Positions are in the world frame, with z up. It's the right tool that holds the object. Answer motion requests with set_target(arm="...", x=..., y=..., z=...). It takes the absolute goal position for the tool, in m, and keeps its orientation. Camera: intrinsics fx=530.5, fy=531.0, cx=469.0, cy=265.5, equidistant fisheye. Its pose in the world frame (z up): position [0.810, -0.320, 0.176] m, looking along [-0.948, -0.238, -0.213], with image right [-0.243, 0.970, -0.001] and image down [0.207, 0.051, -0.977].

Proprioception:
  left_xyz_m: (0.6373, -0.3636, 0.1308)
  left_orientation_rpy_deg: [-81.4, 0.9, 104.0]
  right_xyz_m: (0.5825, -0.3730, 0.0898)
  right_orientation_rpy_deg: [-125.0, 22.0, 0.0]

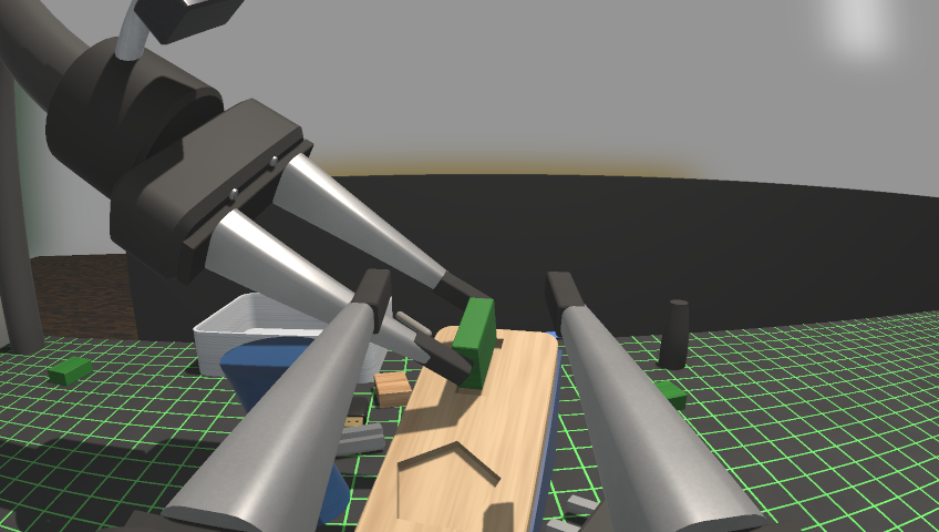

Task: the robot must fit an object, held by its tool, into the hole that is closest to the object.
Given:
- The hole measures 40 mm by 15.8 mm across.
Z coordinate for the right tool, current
0.0898
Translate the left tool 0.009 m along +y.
set_target(arm="left", x=0.6373, y=-0.3546, z=0.1308)
